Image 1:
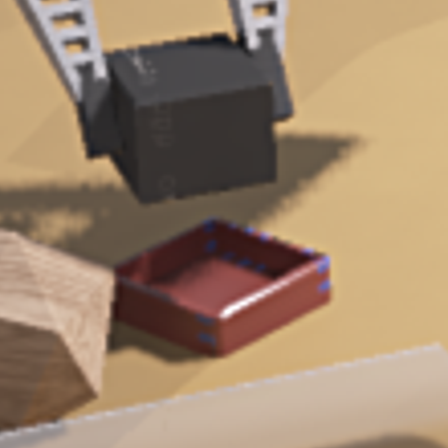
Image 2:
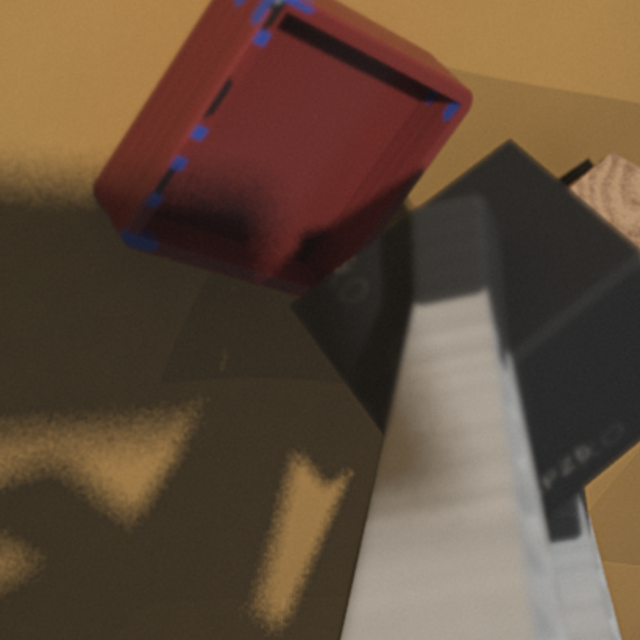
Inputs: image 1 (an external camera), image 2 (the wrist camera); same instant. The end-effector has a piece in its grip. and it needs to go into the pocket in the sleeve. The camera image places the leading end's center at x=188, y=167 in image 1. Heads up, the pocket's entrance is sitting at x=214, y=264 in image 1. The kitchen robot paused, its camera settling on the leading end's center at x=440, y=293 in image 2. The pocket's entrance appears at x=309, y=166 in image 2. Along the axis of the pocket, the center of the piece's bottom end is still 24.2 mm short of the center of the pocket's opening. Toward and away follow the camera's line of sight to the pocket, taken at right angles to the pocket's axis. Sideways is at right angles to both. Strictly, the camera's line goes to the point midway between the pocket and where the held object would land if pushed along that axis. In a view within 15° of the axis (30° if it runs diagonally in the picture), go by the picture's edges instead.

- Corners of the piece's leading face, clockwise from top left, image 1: x=106, y=153, x=230, y=131, x=272, y=183, x=143, y=205
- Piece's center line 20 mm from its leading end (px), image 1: x=183, y=79
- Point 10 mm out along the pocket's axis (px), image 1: x=210, y=221
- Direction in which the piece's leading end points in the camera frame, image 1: [0.09, 0.92, 0.39]
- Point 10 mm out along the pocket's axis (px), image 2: x=348, y=212
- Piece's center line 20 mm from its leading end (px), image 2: x=544, y=404
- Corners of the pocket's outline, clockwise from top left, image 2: x=286, y=11, x=463, y=104, x=327, y=292, x=138, y=235
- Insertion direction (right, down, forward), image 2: [-0.53, -0.59, 0.61]
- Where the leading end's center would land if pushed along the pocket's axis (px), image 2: x=339, y=176
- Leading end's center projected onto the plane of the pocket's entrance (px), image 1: x=197, y=273
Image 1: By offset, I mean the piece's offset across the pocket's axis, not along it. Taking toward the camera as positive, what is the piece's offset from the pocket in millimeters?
3.6 mm
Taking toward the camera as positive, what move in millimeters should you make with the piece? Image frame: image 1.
-3.6 mm
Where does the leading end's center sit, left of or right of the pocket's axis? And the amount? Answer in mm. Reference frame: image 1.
Left, 3.6 mm
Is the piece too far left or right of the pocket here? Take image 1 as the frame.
left
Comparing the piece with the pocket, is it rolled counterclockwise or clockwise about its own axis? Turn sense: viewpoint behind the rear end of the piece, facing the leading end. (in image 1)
Clockwise
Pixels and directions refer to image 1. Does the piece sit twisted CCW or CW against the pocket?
It sits twisted 27° CW.
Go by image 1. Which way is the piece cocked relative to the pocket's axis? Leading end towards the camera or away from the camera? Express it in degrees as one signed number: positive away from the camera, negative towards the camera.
1
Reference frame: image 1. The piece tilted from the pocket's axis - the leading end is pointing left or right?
Left
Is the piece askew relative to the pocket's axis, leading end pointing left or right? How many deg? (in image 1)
Left, 2 degrees
